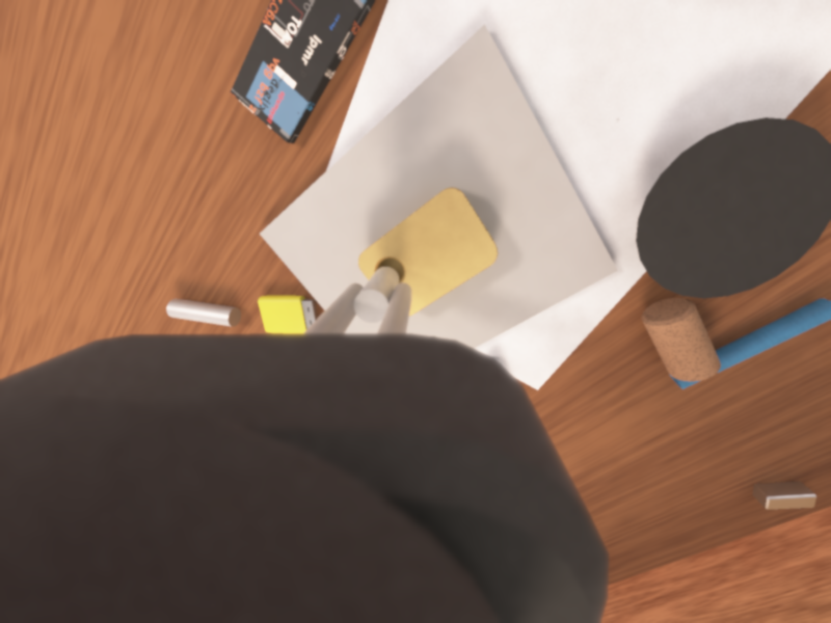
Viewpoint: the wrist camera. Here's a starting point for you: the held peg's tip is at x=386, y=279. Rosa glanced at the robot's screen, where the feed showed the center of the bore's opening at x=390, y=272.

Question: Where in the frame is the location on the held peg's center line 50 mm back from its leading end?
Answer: x=373, y=303

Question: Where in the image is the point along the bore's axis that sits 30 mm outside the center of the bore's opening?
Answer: x=379, y=286

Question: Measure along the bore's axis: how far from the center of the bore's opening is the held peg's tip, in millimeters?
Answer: 12.0 mm

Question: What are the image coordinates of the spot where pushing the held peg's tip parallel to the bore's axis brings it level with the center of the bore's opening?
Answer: x=390, y=274

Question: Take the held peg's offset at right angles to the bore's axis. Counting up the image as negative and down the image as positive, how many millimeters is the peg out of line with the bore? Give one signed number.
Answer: +1.3 mm

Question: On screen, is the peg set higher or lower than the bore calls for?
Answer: lower

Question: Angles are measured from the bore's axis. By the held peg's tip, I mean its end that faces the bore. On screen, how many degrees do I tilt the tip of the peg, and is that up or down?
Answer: 4°, up

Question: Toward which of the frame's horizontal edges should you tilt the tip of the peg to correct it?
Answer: Toward the top edge

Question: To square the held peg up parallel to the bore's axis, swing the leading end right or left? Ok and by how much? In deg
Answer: right, 6°

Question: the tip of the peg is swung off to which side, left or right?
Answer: left

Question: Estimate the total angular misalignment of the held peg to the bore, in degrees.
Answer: 7°
